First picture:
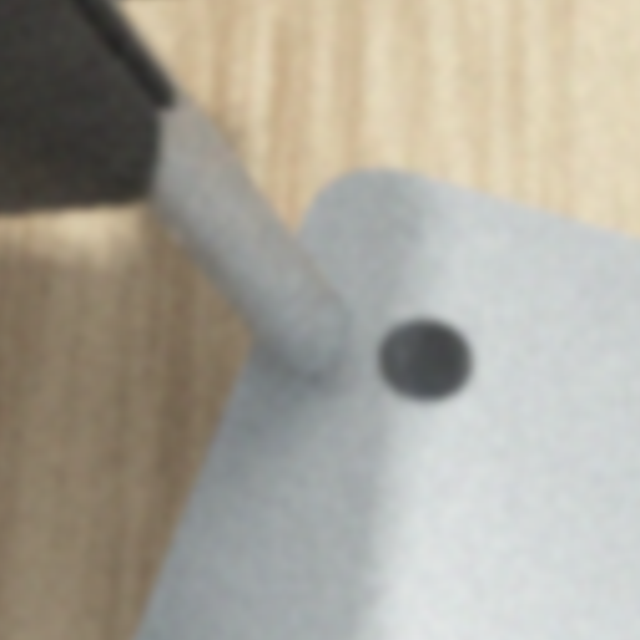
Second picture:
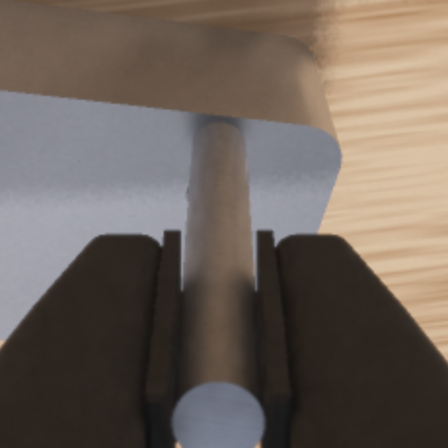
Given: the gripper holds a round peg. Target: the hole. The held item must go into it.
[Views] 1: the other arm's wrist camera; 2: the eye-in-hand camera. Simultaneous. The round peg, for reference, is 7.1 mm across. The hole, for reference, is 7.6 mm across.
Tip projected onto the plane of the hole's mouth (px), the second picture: (217, 141)
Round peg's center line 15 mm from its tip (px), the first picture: (240, 242)
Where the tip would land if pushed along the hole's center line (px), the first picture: (309, 341)

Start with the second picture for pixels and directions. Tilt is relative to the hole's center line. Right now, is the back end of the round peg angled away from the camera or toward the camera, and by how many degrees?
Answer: Toward the camera, 21 degrees

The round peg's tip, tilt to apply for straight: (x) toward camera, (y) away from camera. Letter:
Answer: x
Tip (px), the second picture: (219, 147)
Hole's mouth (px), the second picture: (213, 193)

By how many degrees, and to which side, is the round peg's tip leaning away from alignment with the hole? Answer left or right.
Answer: 3 degrees, right

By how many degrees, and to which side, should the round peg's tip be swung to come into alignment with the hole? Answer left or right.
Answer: 3 degrees, left
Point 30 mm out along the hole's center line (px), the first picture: (451, 138)
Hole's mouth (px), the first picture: (426, 360)
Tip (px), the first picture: (310, 332)
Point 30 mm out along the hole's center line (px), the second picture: (239, 368)
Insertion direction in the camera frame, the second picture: [-0.10, -0.58, 0.81]

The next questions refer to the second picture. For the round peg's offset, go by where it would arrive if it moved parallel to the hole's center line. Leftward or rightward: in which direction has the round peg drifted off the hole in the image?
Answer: Rightward

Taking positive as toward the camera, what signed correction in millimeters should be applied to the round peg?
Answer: -9 mm

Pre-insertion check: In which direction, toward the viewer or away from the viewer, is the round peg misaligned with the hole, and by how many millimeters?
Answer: Toward the viewer, 9 mm
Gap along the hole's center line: 1 mm
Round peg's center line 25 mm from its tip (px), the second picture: (218, 222)
